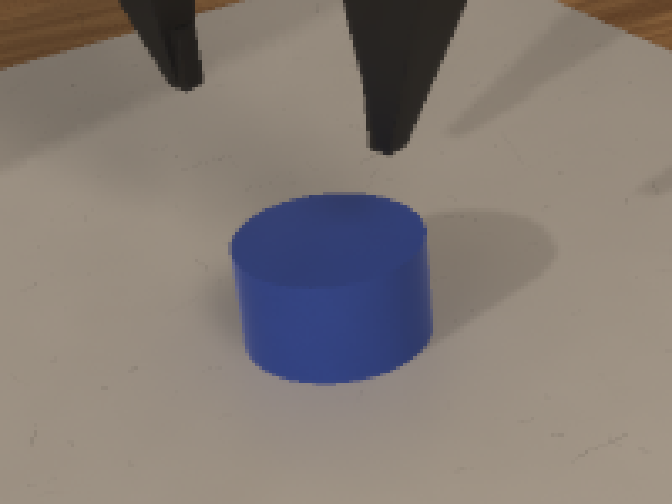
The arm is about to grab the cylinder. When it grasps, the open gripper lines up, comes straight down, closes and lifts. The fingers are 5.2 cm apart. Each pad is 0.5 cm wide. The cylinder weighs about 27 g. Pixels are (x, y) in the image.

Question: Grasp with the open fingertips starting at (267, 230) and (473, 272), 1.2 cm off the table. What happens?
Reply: It slips out as the fingers close.
